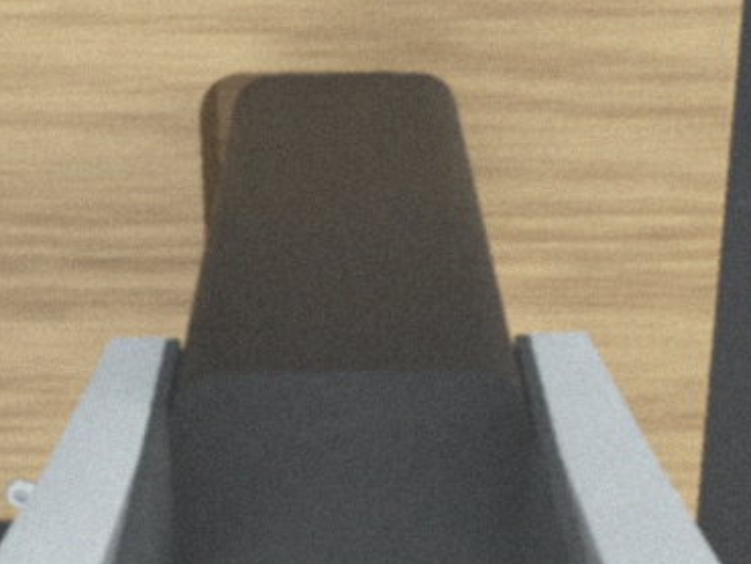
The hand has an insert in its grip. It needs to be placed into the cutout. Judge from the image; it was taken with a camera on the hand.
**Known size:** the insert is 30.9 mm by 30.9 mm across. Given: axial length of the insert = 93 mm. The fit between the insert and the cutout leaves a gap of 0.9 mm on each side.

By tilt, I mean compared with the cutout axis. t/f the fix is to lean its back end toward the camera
true
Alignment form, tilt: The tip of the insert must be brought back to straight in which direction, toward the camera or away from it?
The tip must be brought back 3° away from the camera.
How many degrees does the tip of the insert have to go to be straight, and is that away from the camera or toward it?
3°, away from the camera
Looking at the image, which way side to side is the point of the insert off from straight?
Left
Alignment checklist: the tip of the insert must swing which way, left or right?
right
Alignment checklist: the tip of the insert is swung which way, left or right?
left
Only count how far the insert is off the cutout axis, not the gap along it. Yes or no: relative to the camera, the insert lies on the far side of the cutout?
No
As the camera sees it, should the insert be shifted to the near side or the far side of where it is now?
the far side
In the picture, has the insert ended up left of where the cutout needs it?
No
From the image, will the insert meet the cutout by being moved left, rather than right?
Yes
